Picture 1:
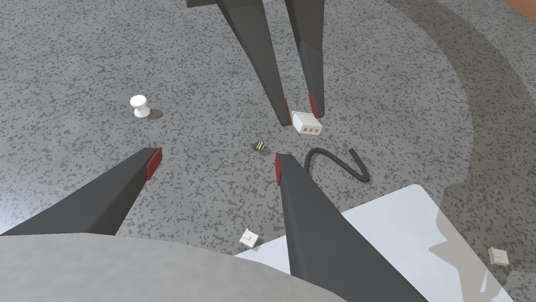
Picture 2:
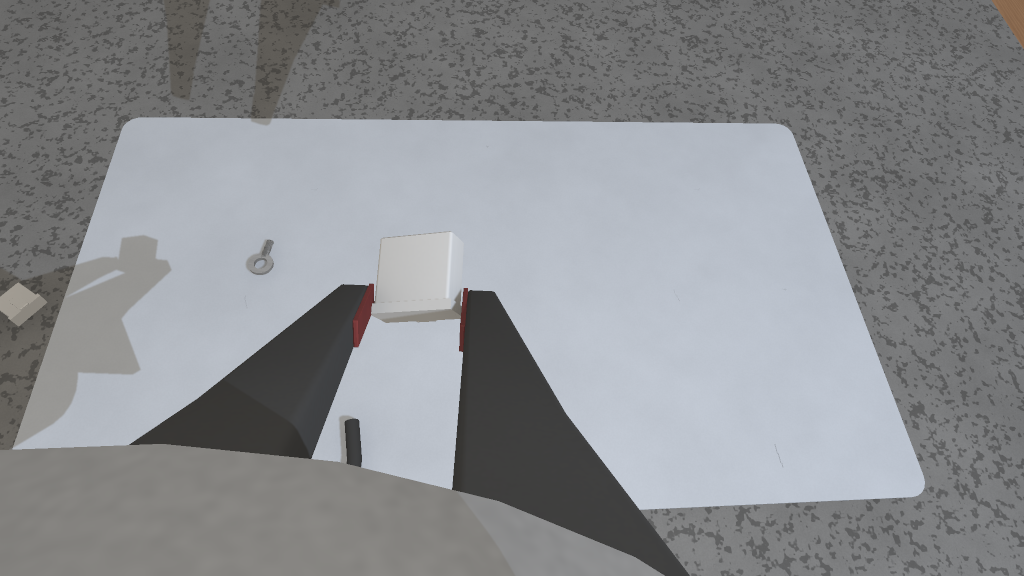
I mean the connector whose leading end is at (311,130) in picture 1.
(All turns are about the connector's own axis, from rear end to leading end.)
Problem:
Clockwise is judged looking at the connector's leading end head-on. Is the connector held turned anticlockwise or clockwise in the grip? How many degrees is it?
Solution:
21° clockwise

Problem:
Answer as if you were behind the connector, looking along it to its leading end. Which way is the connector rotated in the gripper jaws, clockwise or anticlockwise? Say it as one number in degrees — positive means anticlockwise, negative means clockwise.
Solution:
+21

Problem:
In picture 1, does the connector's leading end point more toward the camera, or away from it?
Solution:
Toward

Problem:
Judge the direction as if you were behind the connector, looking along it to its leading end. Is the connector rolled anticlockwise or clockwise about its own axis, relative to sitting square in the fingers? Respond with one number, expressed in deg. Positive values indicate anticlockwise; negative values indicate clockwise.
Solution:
+21

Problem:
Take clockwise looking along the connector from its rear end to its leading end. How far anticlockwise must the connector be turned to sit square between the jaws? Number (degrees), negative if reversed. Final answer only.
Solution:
-21

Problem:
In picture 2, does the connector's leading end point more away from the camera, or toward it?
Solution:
Away
